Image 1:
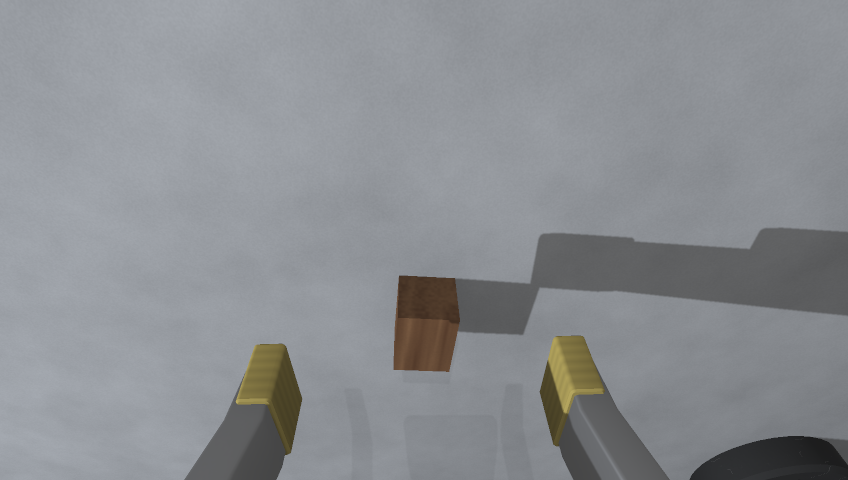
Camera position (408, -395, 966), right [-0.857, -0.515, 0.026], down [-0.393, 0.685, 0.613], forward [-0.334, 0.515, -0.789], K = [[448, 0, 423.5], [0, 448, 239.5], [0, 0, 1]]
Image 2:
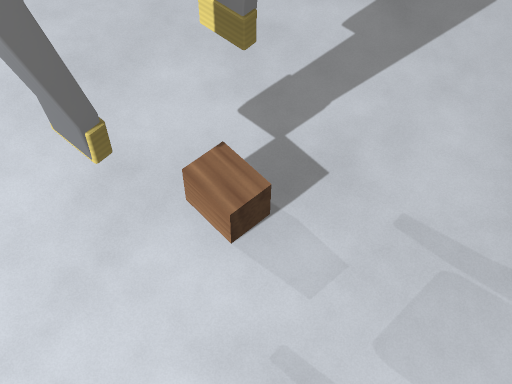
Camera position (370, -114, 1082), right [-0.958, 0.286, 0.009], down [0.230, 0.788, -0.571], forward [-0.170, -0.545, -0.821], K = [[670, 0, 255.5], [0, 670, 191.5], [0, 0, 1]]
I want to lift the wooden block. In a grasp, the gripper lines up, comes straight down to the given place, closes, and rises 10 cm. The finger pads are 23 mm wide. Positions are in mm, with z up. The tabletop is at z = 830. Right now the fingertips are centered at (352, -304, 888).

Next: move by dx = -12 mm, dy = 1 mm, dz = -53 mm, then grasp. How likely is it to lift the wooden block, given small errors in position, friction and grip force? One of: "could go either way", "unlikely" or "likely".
could go either way

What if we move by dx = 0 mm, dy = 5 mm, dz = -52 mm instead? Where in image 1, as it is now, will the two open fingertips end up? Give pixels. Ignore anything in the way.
(318, 263) and (505, 259)
